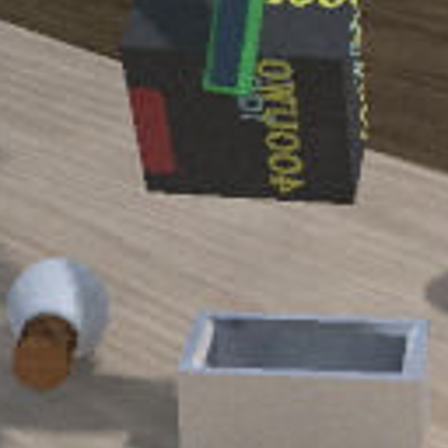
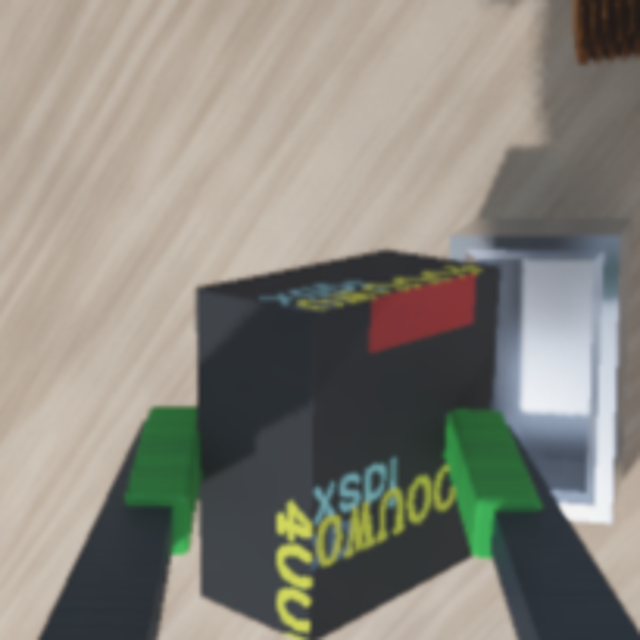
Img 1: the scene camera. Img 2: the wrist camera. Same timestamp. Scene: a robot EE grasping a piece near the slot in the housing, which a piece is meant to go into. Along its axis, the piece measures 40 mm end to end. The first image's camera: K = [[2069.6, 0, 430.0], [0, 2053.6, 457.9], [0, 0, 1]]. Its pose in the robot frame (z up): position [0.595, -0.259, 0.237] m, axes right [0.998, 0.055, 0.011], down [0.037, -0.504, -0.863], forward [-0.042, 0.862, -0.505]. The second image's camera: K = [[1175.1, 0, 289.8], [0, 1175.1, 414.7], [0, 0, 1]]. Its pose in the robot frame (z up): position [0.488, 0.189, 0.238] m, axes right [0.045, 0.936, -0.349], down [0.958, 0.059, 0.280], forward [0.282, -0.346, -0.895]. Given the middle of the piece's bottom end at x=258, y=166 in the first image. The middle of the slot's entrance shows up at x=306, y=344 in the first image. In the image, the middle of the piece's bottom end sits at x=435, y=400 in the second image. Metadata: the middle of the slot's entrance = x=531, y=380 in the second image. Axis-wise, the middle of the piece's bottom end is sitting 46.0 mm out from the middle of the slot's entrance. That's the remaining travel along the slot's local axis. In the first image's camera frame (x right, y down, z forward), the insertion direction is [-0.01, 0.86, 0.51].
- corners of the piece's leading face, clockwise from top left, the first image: x=165, y=127, x=367, y=139, x=354, y=206, x=146, y=193
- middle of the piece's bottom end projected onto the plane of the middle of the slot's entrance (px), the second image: x=494, y=334
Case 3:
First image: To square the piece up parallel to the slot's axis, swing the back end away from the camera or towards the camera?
away
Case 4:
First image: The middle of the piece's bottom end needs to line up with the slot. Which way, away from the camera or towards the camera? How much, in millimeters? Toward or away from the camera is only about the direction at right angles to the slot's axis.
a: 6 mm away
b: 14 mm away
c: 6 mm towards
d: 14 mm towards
a
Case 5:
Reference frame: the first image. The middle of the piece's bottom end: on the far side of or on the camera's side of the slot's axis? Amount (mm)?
6 mm to the camera's side
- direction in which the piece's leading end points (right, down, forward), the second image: [0.67, -0.22, 0.70]
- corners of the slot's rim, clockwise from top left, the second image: x=475, y=261, x=591, y=262, x=585, y=496, x=475, y=487
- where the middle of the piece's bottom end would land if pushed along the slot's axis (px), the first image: x=264, y=357
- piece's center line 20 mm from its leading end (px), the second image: x=352, y=430
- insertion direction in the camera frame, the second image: [0.35, -0.28, 0.89]
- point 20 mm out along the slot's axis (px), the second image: x=511, y=409
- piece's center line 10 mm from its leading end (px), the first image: x=253, y=131
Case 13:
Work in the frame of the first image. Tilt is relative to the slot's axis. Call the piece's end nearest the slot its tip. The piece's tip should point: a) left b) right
a
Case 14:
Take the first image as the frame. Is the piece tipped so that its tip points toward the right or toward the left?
Its tip points toward the right.
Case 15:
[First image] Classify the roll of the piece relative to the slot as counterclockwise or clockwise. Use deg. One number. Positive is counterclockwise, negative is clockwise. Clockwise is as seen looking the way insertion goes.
-4
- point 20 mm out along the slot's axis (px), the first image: x=304, y=264
